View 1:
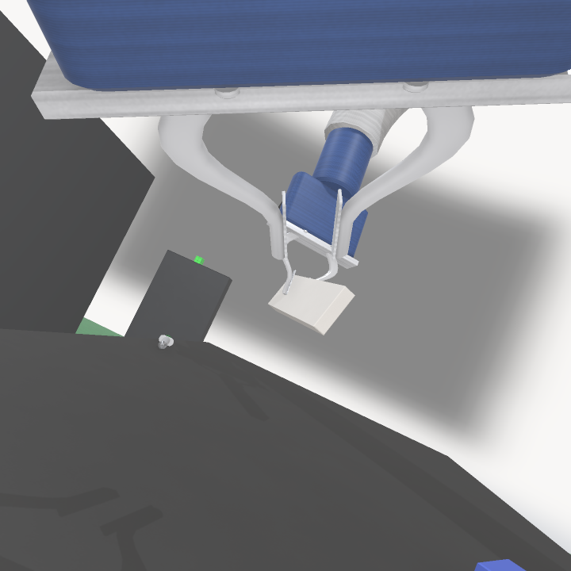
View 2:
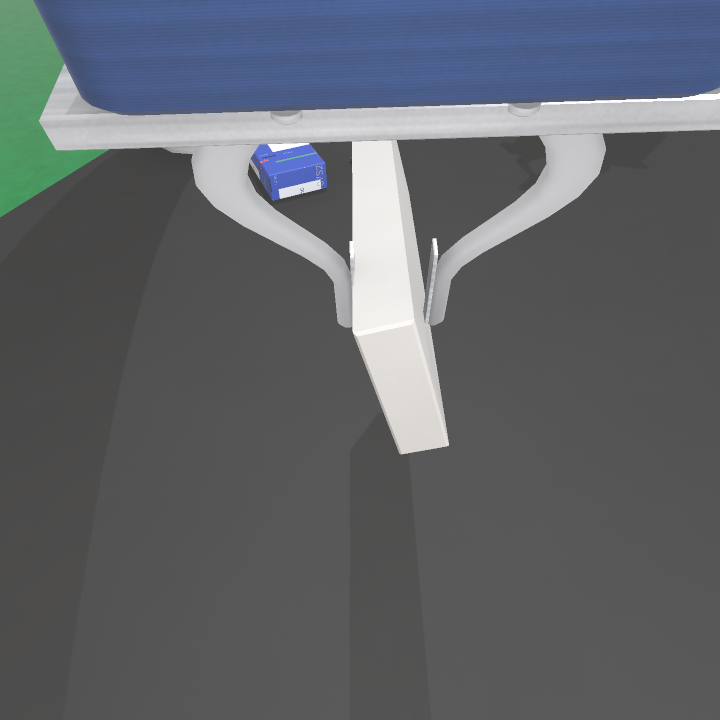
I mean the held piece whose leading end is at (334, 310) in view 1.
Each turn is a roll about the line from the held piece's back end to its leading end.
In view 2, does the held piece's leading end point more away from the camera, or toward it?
away
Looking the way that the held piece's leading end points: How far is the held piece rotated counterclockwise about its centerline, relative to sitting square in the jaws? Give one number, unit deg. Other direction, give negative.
14
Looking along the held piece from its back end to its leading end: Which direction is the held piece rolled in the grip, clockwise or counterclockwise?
counterclockwise
